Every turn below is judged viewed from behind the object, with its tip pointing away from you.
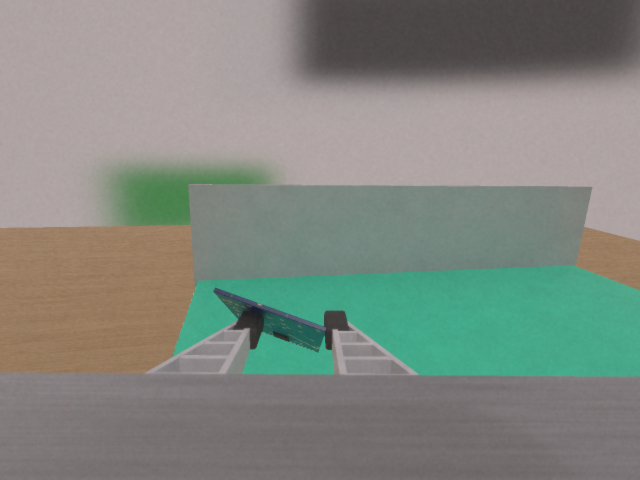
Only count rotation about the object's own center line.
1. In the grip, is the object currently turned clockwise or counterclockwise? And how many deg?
clockwise, 19°
